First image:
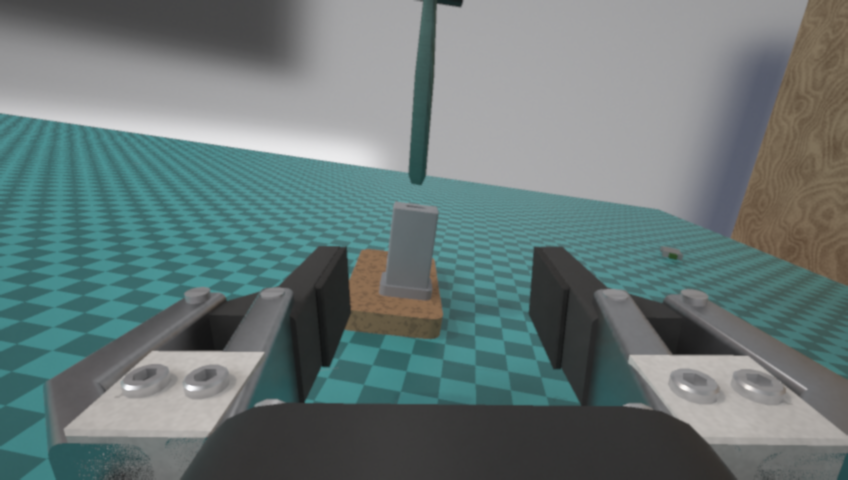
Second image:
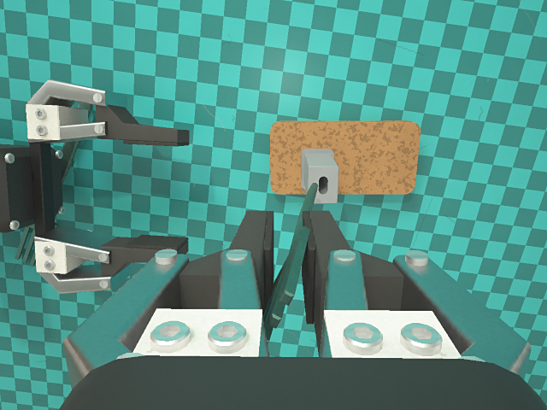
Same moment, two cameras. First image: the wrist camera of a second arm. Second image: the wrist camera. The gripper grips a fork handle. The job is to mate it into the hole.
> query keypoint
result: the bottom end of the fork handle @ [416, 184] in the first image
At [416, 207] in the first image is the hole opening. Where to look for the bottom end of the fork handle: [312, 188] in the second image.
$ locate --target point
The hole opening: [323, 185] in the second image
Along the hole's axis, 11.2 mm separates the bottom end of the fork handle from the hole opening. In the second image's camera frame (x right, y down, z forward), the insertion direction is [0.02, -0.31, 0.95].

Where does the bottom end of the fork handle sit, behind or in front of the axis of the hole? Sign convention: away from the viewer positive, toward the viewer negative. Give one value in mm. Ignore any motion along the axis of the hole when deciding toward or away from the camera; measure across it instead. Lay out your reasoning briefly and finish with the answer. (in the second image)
The second image: leading end at [312, 188], hole at [323, 185]
The first image: leading end at [416, 184], hole at [416, 207]
Let g be the gap along the axis, d the offset away from the second image's camera, and s the offset to the right in the second image
s ≈ -5.4 mm
In the second image it looks -0.3 mm out along the axis: 0.28 g + 0.96 d + 0.05 s = -0.3
In the first image it looks 9.9 mm out along the axis: 0.98 g + 0.06 d + 0.17 s = 9.9
Solving: g = 11.2 mm, d = -3.3 mm
Final answer: -3.3
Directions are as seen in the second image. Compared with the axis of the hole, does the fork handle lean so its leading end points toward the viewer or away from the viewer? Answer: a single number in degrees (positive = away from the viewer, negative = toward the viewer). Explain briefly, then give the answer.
Leading end at [312, 188]
50 mm back along its center line: [303, 217]
If it were straight, that would be at [322, 225]
The difference has a component of 12.5 px toward the viewer
At about 2.56 px/mm, that's 12.5 / 2.56 = 4.9 mm
Its tail end leans asin(4.9 / 50) = 6° that way, so its leading end points away from the viewer
Final answer: 6
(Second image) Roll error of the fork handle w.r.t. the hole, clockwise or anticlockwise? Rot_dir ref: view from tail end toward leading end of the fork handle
clockwise
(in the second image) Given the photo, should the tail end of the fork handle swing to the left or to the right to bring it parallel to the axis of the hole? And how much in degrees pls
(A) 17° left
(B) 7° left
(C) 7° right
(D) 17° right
C
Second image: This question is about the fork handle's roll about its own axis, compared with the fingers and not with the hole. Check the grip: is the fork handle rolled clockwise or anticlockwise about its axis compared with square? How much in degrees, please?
clockwise, 25°
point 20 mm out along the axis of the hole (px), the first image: [421, 162]
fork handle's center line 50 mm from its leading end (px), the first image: [425, 59]
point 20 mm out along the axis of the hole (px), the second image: [327, 196]
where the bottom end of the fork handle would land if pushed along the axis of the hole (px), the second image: [311, 182]
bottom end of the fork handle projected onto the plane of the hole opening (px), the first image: [413, 209]
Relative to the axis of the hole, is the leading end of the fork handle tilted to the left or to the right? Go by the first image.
right
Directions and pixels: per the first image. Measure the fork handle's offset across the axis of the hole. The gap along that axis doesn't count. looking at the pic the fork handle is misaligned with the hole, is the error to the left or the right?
to the left
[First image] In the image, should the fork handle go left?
No
